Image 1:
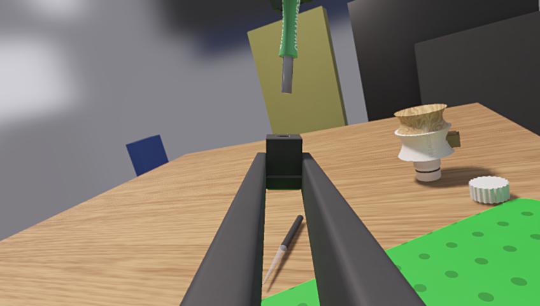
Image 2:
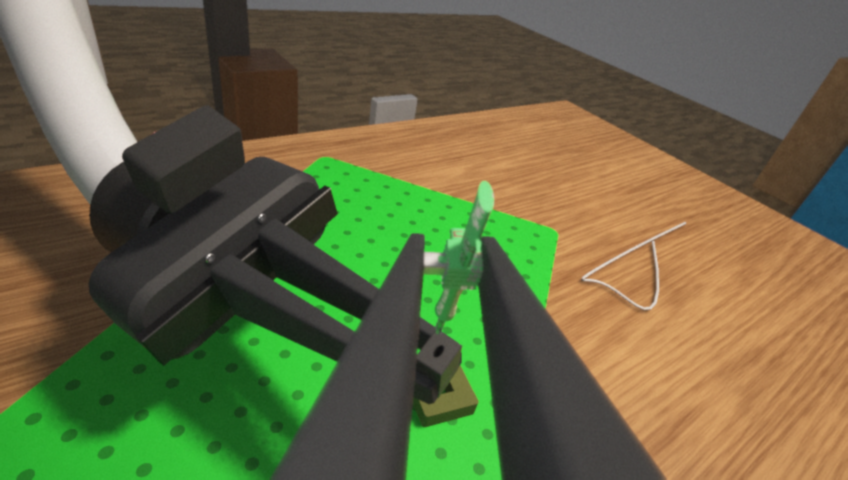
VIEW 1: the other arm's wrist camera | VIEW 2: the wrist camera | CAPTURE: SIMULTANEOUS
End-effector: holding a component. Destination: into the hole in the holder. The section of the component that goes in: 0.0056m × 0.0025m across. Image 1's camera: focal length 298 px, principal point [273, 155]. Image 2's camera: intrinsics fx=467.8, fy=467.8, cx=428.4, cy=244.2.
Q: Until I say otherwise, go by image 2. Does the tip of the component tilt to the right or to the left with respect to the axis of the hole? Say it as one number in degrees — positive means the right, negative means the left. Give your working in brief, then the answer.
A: Tip at [438, 328]
50 mm back along its center line: [463, 258]
If it were straight, that would be at [447, 241]
The difference has a component of 17.7 px to the right
At about 3.45 px/mm, that's 17.7 / 3.45 = 5.1 mm
Its rear end leans asin(5.1 / 50) = 6° that way, so its tip points to the left
Answer: -6
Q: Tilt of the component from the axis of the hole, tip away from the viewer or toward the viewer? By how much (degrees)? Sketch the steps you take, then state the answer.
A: If it were straight, the component would be seen about 31° from end-on
It's seen about 25° from end-on
Its rear end leans 31 - 25 = 6° toward the viewer, so its tip points away from the viewer
Answer: 6° away
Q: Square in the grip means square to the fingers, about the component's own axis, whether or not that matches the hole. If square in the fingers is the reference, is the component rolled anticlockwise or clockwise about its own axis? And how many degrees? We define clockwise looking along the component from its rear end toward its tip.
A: 4° anticlockwise
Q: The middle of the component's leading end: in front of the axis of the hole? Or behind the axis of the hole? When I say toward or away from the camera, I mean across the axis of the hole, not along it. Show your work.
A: Image 2: tip at [438, 328], hole at [438, 351]
Image 1: tip at [286, 93], hole at [283, 136]
Let g be the gap along the axis, d the offset away from image 2's camera, and s the offset to the right in image 2
s ≈ -1.0 mm
In image 2 it looks 8.3 mm out along the axis: 0.47 g + 0.88 d = 8.3
In image 1 it looks 18.7 mm out along the axis: 0.99 g - 0.08 d + 0.13 s = 18.7
Solving: g = 19.0 mm, d = -0.7 mm
Answer: in front
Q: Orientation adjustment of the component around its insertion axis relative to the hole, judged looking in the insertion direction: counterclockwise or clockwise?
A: clockwise
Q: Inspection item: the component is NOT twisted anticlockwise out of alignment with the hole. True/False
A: False
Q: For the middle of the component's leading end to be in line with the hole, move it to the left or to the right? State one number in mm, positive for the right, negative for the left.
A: 1.0
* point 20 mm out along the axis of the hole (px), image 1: [284, 91]
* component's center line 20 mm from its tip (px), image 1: [288, 46]
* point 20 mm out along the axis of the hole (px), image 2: [441, 325]
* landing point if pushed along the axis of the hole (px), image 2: [436, 352]
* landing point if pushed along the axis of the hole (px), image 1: [286, 136]
